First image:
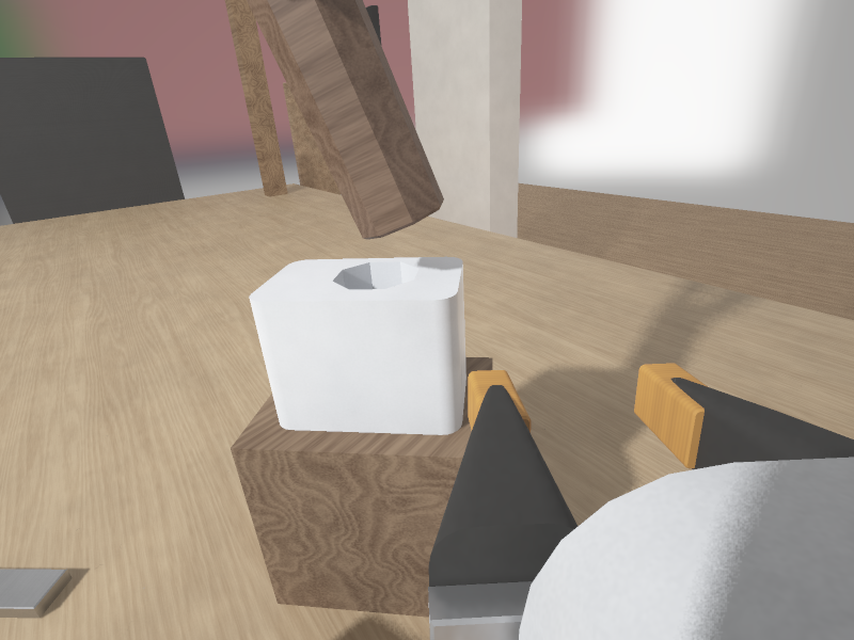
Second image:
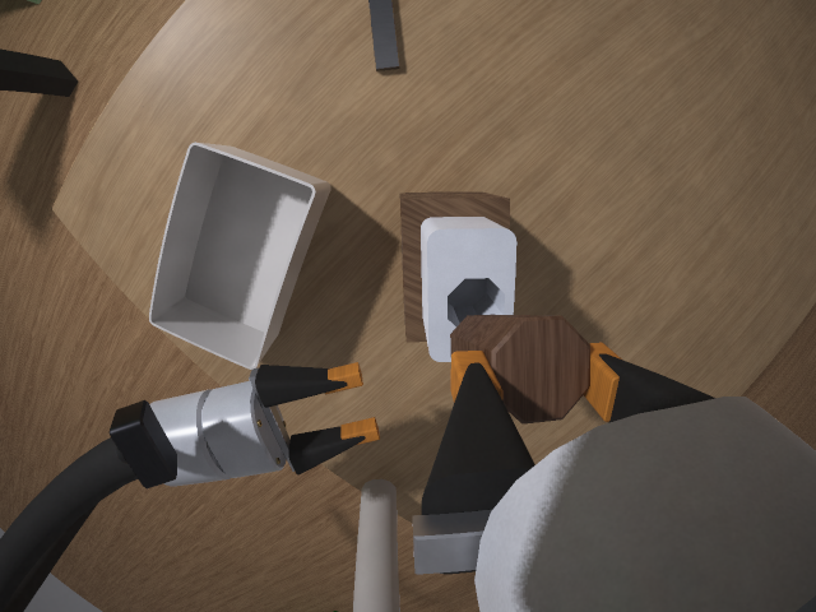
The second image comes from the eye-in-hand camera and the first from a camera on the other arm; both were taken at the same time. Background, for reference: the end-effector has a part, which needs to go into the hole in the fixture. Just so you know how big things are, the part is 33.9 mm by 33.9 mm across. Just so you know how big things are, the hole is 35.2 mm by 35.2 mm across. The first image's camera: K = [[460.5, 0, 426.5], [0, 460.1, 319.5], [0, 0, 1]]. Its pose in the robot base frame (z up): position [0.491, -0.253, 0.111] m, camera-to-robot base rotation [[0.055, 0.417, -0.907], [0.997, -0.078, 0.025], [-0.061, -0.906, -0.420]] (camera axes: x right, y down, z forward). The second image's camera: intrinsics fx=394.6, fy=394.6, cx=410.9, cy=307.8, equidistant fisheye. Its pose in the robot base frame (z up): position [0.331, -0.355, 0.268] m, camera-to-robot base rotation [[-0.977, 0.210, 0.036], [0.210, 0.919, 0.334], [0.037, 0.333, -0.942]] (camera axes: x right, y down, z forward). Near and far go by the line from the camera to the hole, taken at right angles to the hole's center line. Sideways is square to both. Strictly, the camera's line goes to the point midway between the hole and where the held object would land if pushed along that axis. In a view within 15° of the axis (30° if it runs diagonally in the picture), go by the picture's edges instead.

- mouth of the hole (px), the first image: [376, 274]
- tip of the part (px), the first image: [405, 221]
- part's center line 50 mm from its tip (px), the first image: [348, 95]
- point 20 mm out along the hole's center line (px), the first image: [371, 229]
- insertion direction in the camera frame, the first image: [0.06, 0.91, 0.42]
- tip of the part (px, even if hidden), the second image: [480, 345]
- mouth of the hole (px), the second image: [476, 306]
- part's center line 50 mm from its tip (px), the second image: [502, 354]
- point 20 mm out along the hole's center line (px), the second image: [483, 318]
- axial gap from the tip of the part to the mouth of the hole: 23 mm
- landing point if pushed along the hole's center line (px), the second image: [472, 329]
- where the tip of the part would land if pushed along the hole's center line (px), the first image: [409, 275]
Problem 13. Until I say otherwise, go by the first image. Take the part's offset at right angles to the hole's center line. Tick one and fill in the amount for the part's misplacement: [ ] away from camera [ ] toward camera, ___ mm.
Toward camera, 5 mm
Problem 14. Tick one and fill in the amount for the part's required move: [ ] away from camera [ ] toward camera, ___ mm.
Away from camera, 5 mm
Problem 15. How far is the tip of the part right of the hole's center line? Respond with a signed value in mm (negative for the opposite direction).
+14
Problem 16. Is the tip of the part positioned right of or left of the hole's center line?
right
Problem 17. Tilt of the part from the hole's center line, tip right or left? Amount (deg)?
right, 20 degrees
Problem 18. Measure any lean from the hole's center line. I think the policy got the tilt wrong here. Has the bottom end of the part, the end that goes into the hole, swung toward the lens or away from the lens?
toward
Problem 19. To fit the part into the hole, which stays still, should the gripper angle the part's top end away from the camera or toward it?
Angle the top end 5 degrees toward the camera.
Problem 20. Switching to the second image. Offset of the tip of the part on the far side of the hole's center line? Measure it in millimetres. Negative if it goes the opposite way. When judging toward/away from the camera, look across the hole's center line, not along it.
+12
